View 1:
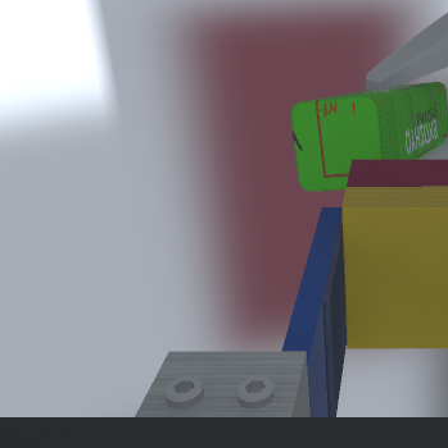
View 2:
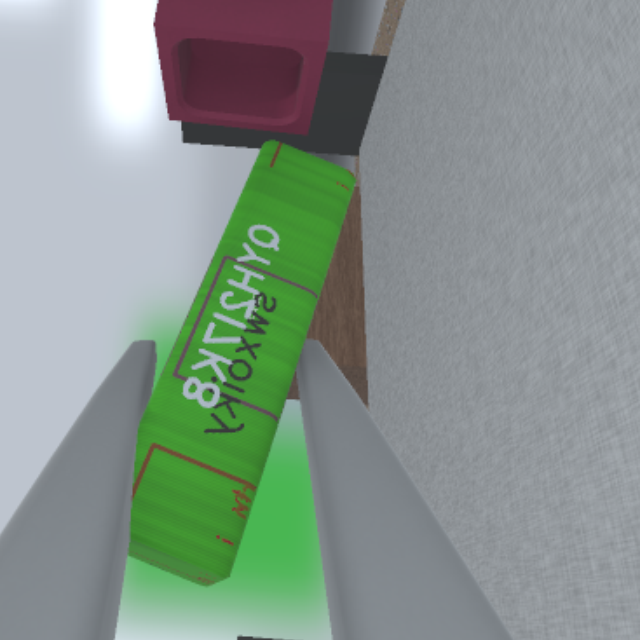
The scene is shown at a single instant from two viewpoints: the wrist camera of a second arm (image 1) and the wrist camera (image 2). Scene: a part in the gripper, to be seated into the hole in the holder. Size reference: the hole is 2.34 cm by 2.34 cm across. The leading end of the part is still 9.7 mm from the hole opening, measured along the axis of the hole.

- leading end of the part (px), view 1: (335, 145)
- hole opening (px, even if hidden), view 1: (422, 222)
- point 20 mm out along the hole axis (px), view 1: (421, 186)
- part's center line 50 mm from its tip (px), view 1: (394, 123)
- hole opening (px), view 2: (239, 85)
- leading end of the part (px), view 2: (299, 184)
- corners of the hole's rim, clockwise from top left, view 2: (174, 39), (306, 53), (293, 124), (183, 112)
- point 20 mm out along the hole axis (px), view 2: (226, 178)
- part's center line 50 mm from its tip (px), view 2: (223, 384)
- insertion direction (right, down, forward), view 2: [0.13, -0.95, 0.29]
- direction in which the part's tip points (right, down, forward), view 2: [0.33, -0.80, 0.51]
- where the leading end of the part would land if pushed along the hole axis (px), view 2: (303, 145)
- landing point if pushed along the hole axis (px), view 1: (331, 160)
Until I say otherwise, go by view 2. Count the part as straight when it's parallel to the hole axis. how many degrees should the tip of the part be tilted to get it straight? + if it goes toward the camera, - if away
+14.8°
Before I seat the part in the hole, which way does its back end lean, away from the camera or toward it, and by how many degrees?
Toward the camera, by 14.8 degrees.
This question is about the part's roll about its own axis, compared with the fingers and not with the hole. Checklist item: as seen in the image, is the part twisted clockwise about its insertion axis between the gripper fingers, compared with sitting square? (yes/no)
Yes
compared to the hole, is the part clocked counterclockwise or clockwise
clockwise
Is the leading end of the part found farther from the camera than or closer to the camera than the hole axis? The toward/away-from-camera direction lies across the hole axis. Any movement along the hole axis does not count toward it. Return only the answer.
farther
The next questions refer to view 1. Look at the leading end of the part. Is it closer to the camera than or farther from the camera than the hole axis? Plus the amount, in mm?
closer, 12.6 mm
